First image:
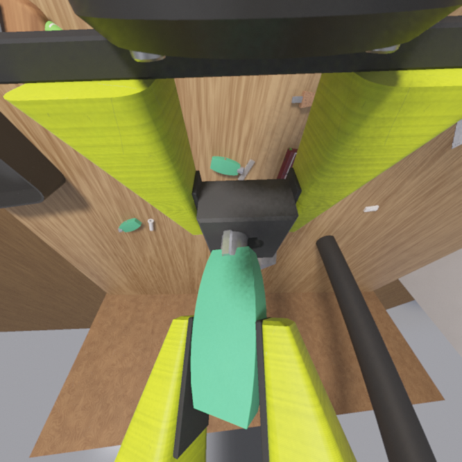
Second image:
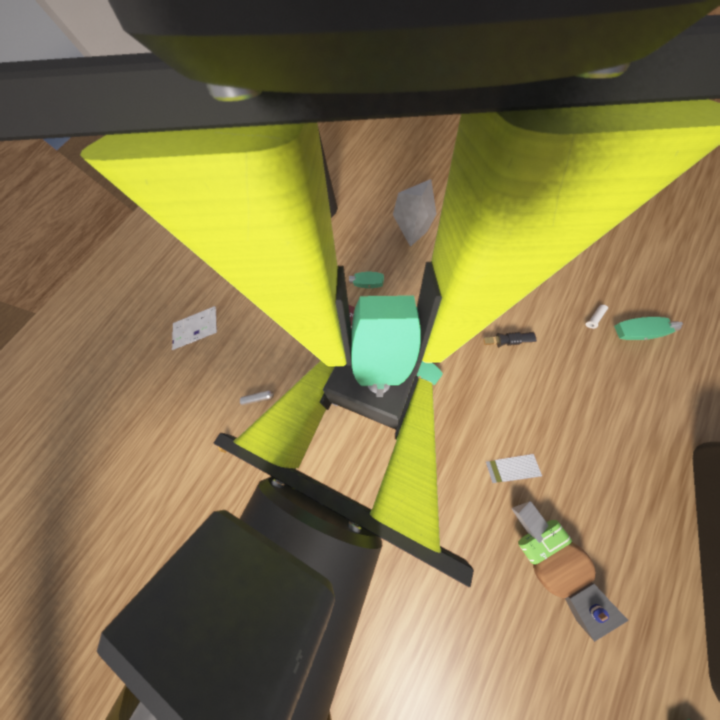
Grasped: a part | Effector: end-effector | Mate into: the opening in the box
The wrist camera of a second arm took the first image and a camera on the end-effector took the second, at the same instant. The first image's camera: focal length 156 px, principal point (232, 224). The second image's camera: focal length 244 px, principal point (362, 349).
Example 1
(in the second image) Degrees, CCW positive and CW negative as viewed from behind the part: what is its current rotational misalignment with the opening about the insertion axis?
25°
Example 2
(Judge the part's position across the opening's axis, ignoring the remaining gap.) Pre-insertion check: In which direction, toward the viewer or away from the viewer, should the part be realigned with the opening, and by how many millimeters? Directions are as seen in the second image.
Away from the viewer, 13 mm
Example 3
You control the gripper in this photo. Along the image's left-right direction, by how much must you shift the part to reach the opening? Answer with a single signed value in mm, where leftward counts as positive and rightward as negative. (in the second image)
+2 mm
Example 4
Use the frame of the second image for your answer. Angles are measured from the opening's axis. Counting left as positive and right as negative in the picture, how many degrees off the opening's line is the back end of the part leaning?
-5°
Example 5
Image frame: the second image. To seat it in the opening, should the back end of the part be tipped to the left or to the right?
left
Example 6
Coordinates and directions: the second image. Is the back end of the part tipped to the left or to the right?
right
